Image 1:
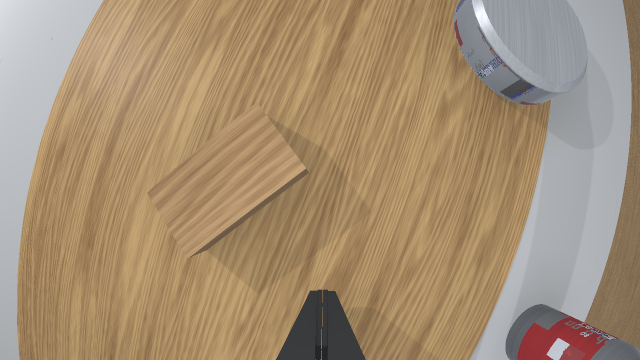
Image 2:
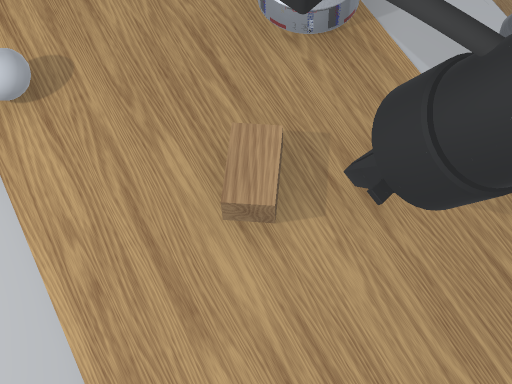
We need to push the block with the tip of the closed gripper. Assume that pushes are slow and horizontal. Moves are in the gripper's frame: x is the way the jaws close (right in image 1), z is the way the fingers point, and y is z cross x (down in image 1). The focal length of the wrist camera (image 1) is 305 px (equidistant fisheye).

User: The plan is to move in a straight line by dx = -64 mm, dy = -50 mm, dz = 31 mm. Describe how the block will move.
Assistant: It slides, and turns clockwise by about 50° (seen from above).

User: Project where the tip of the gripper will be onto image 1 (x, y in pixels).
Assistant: (193, 171)
